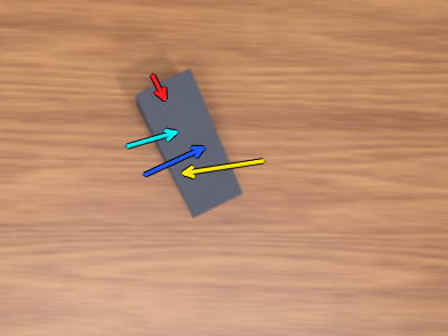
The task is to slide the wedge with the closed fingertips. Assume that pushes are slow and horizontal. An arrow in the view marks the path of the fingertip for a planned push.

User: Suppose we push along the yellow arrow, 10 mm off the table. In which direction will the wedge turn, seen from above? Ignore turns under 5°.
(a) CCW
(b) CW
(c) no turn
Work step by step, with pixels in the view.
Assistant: The push goes from (262, 161) to (183, 173).
In the view, it goes mostly left.
The center of mass is at (181, 130).
The push's line passes below the center of mass.
Pushing left, below the center of mass, turns it clockwise.
Answer: b
